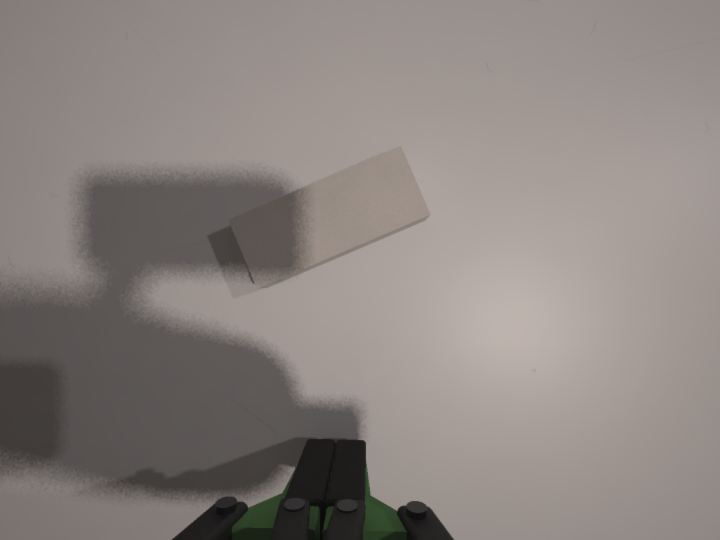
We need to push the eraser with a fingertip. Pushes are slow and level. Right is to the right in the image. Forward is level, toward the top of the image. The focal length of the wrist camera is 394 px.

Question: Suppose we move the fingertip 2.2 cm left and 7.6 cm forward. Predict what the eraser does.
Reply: It slides, and turns clockwise by about 40° (seen from above).
